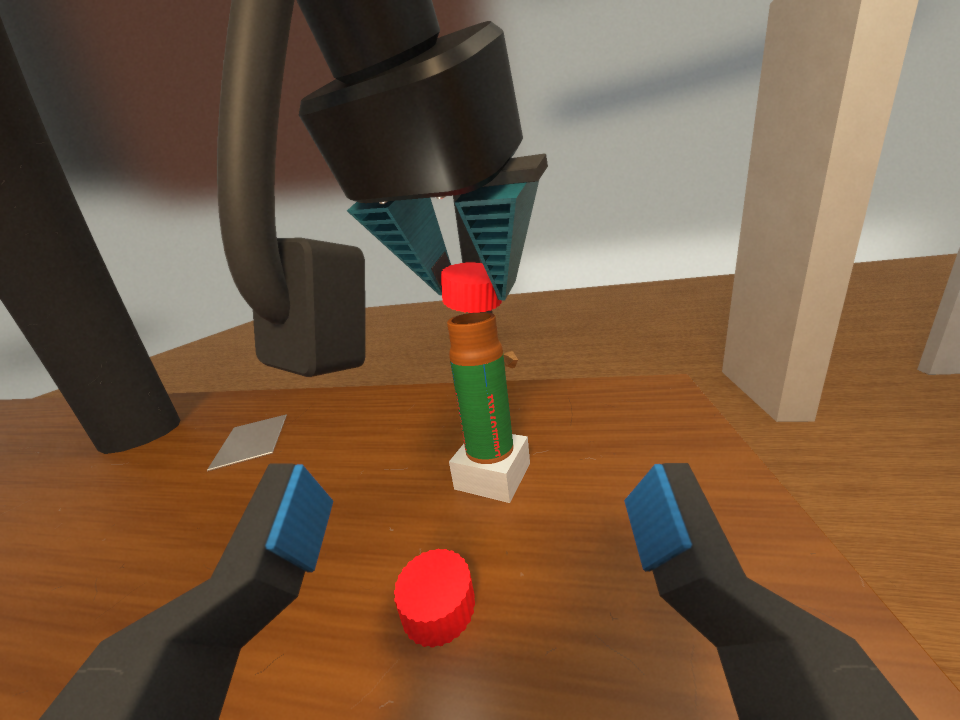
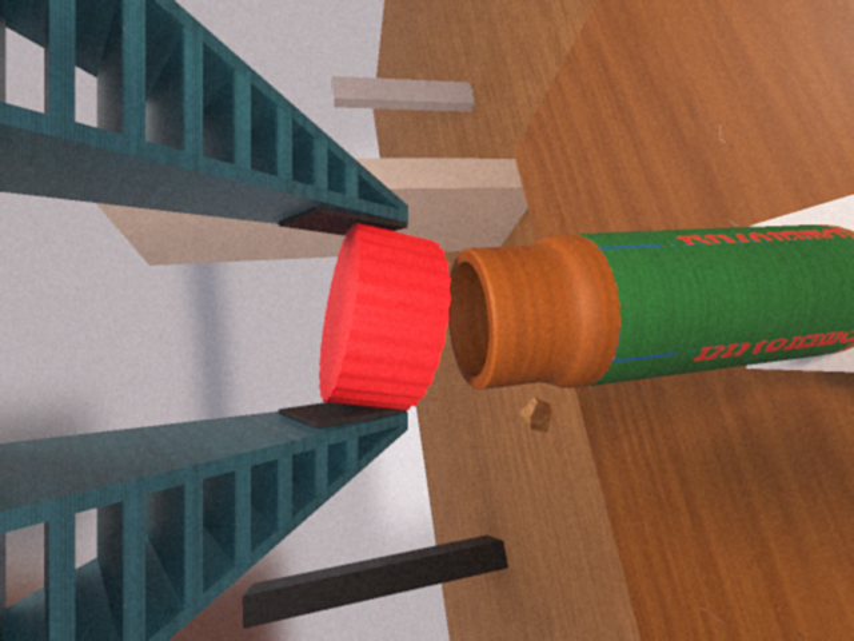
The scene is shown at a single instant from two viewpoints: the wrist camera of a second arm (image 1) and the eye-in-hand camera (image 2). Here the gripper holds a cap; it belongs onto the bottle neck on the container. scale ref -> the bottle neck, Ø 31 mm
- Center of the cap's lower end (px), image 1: (472, 299)
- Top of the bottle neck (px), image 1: (471, 318)
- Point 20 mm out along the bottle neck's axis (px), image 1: (466, 286)
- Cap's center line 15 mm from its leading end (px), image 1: (472, 276)
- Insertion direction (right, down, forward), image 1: [0.13, 0.93, 0.36]
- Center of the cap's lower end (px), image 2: (414, 324)
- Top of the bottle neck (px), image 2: (467, 319)
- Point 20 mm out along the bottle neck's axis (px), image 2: (376, 327)
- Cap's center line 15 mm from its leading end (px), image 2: (348, 313)
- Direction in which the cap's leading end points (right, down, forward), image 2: [0.93, 0.16, 0.34]
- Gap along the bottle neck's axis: 11 mm
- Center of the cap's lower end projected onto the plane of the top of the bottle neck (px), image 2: (460, 320)
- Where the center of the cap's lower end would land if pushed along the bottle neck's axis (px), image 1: (474, 316)
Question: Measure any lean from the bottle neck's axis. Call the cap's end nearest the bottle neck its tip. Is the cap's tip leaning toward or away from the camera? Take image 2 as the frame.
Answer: It's leaning away from the camera.
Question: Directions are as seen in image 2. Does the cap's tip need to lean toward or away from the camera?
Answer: It needs to lean toward the camera.
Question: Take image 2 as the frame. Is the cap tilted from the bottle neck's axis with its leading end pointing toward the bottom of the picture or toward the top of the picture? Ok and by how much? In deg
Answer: Down, 14 degrees
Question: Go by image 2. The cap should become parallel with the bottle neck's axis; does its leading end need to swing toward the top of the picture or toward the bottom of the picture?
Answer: Up
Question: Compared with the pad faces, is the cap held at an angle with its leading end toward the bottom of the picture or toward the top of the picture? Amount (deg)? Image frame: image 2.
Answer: Down, 9 degrees
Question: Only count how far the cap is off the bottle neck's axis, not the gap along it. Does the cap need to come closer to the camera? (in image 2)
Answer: Yes.
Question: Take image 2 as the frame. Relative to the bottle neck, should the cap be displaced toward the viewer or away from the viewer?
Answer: Toward the viewer
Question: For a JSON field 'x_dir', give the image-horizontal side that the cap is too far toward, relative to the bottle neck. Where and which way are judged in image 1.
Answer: right
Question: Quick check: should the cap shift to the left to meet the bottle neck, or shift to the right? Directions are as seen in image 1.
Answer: It should shift to the left.
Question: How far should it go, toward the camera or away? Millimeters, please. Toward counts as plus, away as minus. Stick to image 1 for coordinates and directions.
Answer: +4 mm
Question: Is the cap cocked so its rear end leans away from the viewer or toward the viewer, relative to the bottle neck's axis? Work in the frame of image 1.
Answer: Toward
